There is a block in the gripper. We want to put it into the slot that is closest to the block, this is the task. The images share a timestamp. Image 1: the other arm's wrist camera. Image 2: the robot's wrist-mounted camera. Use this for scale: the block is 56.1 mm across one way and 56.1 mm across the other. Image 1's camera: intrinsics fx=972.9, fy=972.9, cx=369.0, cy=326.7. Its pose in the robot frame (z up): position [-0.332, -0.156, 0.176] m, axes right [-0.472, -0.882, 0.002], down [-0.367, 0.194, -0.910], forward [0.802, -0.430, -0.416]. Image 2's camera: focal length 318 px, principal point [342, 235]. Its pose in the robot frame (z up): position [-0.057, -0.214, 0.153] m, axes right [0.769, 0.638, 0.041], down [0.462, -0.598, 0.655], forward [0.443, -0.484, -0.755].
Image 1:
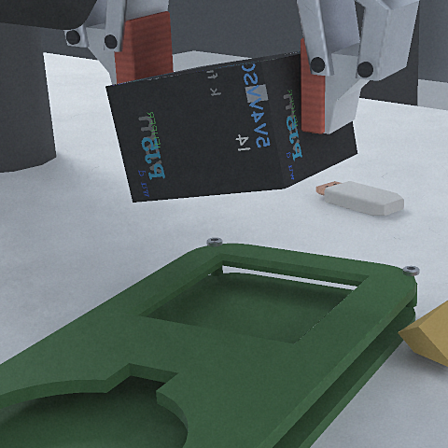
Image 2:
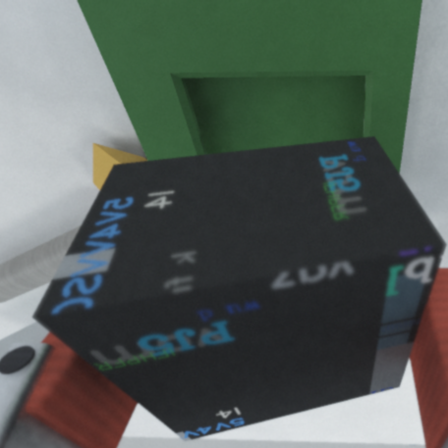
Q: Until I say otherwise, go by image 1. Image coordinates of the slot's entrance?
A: [253, 293]
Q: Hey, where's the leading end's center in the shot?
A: [249, 177]
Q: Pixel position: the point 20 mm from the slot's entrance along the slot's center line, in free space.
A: [250, 239]
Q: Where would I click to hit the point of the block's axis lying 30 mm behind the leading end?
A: [231, 86]
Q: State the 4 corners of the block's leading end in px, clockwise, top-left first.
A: [132, 202], [221, 168], [357, 154], [284, 189]
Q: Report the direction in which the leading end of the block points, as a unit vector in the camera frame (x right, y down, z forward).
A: [0.16, 0.94, 0.30]
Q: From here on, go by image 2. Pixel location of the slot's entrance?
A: [285, 162]
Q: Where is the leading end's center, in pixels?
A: [272, 239]
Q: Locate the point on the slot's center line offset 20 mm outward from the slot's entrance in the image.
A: [279, 192]
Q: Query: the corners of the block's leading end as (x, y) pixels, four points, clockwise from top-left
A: [113, 164], [374, 136], [362, 283], [198, 314]
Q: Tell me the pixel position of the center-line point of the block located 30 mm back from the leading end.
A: [282, 334]
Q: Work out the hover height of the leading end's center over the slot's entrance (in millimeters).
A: 42 mm
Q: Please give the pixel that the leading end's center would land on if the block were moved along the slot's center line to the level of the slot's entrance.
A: [285, 167]
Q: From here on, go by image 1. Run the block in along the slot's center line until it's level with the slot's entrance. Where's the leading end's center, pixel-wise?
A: [255, 291]
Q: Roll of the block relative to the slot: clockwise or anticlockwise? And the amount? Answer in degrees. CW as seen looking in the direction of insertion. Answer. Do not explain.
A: 0°
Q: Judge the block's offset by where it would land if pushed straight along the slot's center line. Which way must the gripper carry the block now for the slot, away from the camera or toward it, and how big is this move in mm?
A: Toward the camera, 2 mm.
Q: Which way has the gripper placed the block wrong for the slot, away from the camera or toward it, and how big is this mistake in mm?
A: Away from the camera, 2 mm.
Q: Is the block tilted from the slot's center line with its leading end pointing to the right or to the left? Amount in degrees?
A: Right, 8°
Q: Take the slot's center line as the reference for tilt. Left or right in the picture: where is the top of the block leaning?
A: Left
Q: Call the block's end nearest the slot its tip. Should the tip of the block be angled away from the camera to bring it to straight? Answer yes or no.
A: yes
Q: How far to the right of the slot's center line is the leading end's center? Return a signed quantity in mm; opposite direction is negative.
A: 1
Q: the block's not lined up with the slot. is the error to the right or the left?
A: to the right
